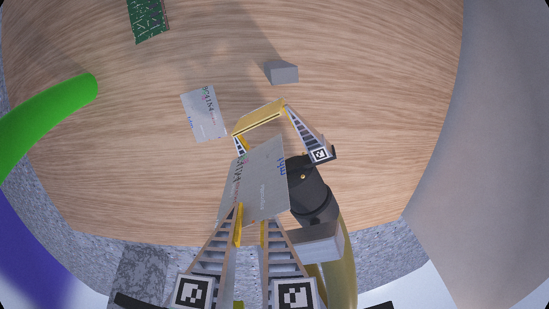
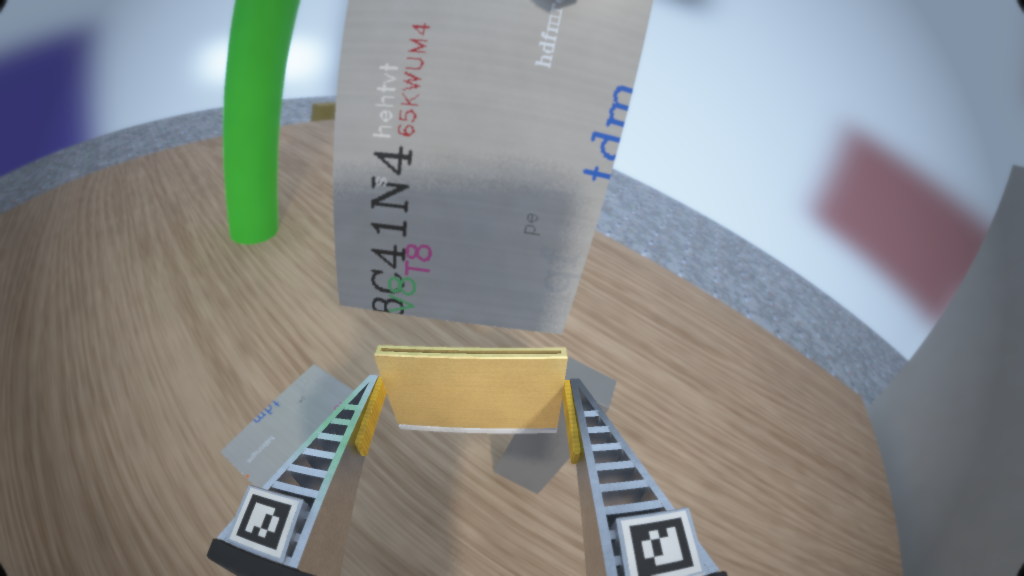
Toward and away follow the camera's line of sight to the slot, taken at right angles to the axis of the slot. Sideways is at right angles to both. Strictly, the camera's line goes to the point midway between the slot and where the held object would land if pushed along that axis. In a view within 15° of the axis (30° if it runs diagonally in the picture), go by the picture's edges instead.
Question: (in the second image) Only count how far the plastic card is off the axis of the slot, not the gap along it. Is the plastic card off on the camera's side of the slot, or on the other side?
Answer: the camera's side
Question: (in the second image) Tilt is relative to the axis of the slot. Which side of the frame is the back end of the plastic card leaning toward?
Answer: Right
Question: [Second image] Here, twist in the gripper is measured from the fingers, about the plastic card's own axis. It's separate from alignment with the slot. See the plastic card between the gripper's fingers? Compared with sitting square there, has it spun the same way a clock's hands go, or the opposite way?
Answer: It has spun the opposite way to a clock's hands, by 30.6°.
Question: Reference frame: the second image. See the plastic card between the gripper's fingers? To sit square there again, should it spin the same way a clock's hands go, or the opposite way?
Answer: It should spin the same way as a clock's hands, by 30.6°.
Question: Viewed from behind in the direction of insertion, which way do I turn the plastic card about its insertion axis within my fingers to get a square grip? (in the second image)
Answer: Clockwise
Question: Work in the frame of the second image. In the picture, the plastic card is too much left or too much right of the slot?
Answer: Too much left
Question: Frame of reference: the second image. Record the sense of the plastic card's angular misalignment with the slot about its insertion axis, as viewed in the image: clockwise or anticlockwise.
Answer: anticlockwise
